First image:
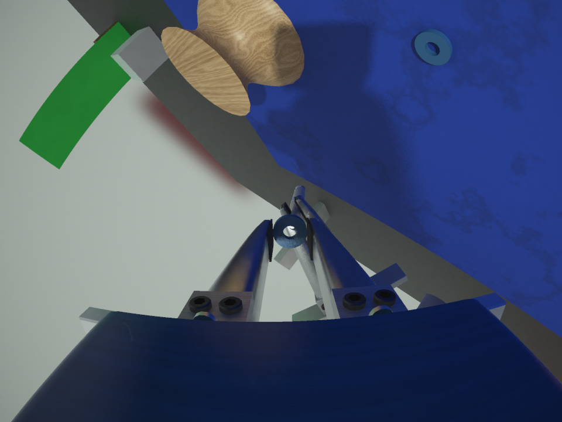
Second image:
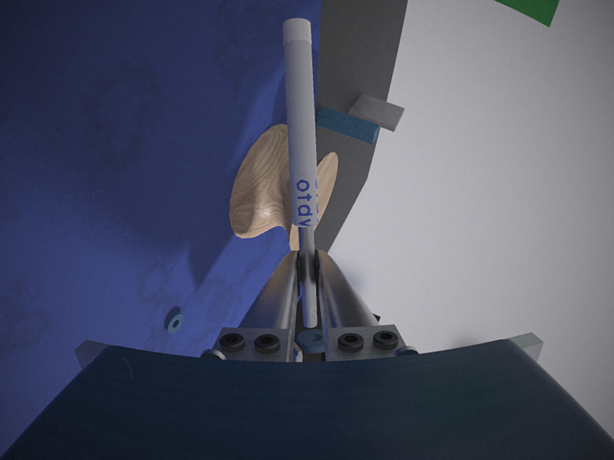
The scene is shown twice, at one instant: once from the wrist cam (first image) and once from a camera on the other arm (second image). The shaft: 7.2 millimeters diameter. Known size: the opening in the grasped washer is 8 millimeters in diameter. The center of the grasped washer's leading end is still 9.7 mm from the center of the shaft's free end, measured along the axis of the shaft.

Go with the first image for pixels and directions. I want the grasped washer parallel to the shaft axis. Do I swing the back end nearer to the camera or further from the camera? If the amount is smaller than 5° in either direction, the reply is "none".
none
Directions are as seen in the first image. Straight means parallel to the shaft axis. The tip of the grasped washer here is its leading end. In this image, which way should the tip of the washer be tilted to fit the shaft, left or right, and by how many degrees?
Right, 6 degrees
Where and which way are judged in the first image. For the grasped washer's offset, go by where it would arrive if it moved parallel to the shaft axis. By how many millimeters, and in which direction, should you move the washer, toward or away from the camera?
1.0 mm toward the camera
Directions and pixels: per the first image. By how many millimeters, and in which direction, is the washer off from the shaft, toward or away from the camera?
1.0 mm away from the camera
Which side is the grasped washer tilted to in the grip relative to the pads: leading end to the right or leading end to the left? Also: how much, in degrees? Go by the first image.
Unclear from this view: probably between 22° left and 10° right. A closer look or another angle would help.
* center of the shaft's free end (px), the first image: (294,224)
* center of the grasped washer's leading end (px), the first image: (289,230)
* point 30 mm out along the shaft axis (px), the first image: (290,240)
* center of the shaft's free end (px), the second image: (310,323)
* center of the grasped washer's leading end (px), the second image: (314,337)
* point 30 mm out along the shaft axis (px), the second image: (312,364)
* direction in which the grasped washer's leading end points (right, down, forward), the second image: [0.00, -0.98, -0.18]
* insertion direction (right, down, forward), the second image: [-0.04, -0.96, -0.28]
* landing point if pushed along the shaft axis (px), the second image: (313,323)
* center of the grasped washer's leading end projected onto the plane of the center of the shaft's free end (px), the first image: (290,225)
